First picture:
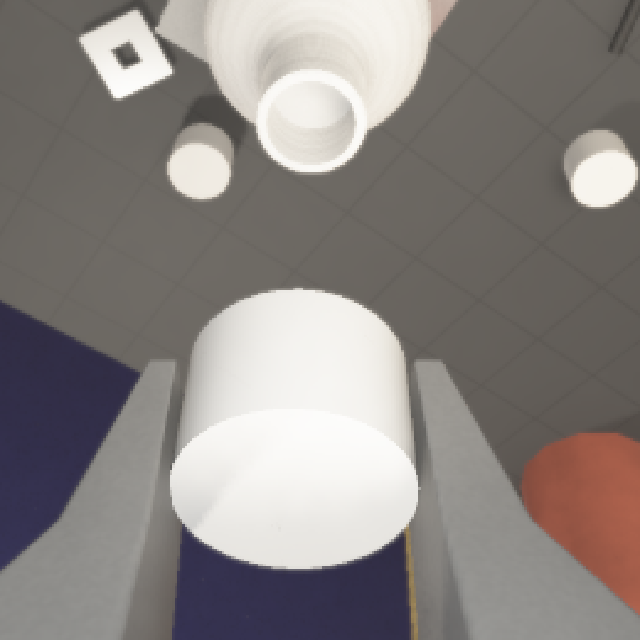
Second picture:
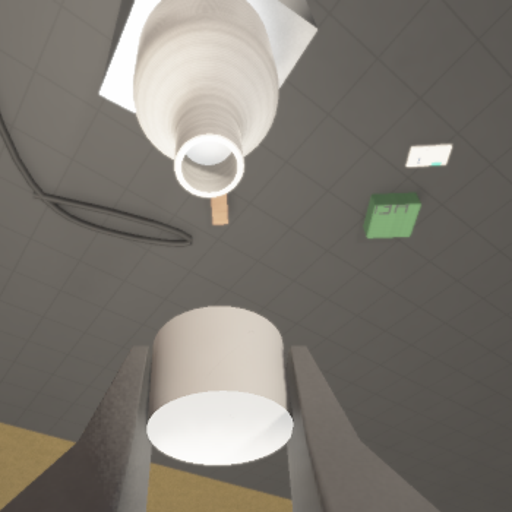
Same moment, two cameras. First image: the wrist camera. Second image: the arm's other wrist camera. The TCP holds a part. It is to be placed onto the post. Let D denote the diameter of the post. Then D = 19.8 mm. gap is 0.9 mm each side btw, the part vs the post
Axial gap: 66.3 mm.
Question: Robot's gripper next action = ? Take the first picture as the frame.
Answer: It's lined up and straight, so slide it straight on.
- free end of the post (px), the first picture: (311, 124)
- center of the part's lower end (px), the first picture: (297, 374)
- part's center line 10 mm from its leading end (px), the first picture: (295, 434)
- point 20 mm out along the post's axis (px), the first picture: (308, 181)
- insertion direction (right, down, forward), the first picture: [0.04, -0.67, 0.74]
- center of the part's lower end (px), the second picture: (218, 349)
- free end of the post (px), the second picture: (209, 168)
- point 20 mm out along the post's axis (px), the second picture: (211, 210)
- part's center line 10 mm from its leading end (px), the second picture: (219, 390)
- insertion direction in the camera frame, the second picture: [-0.04, -0.78, 0.62]
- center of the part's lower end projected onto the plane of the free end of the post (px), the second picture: (209, 168)
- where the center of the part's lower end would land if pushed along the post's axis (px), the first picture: (311, 124)
